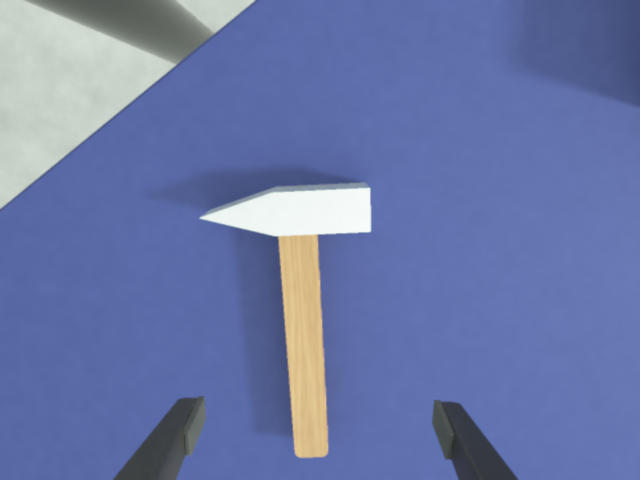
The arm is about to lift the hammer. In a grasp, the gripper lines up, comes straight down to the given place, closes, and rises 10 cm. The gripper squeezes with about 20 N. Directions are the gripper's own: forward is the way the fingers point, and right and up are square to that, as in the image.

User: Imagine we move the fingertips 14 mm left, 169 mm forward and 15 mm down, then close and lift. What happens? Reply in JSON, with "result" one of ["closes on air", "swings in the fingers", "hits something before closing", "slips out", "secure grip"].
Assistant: {"result": "secure grip"}

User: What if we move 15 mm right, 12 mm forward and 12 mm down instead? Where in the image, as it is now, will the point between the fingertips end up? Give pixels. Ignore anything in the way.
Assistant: (366, 418)

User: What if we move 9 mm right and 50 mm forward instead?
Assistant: (341, 328)
